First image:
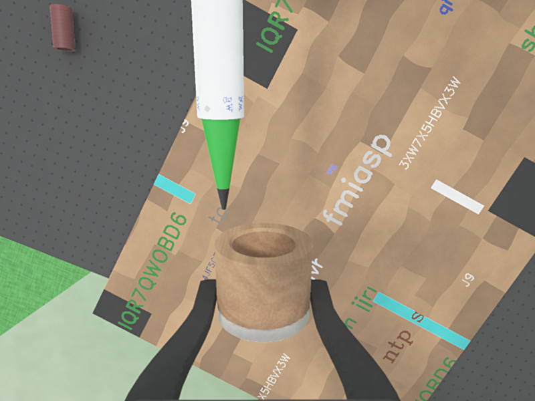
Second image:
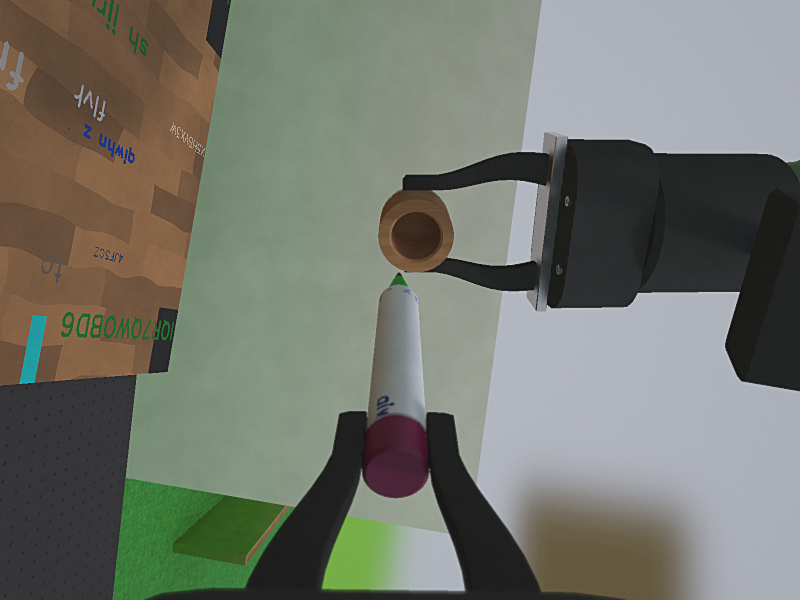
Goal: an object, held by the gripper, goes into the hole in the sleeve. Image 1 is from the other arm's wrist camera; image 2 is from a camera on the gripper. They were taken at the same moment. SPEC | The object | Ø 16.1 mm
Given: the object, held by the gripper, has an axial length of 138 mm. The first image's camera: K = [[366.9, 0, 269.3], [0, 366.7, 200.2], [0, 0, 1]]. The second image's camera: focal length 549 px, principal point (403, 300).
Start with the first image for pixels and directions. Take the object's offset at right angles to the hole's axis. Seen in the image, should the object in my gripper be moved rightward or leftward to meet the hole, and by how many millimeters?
Rightward, 14.7 mm
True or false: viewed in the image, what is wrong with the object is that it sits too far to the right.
False
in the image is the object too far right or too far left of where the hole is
too far left
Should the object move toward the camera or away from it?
toward
